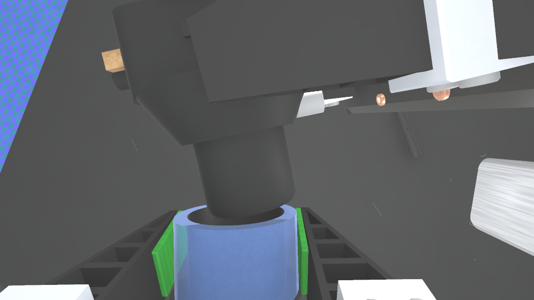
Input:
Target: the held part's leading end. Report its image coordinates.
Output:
(253, 201)

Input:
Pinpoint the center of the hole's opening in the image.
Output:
(237, 212)

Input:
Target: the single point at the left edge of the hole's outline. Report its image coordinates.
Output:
(188, 214)

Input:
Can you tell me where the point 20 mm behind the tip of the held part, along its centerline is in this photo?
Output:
(241, 144)

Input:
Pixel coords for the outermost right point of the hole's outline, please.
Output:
(283, 209)

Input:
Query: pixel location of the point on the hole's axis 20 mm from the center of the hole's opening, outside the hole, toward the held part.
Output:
(235, 154)

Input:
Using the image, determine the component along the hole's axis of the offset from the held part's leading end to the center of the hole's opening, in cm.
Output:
0.4

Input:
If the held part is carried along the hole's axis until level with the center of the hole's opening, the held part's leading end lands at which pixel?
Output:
(253, 211)

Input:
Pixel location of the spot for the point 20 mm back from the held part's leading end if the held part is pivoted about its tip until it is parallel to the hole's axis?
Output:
(252, 143)

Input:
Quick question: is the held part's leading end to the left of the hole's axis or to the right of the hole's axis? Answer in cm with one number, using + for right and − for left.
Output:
+0.6

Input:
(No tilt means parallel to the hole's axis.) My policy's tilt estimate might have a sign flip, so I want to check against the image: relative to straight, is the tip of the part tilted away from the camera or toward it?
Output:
The tip is tilted away from the camera.

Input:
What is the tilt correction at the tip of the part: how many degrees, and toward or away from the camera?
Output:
4.8° toward the camera
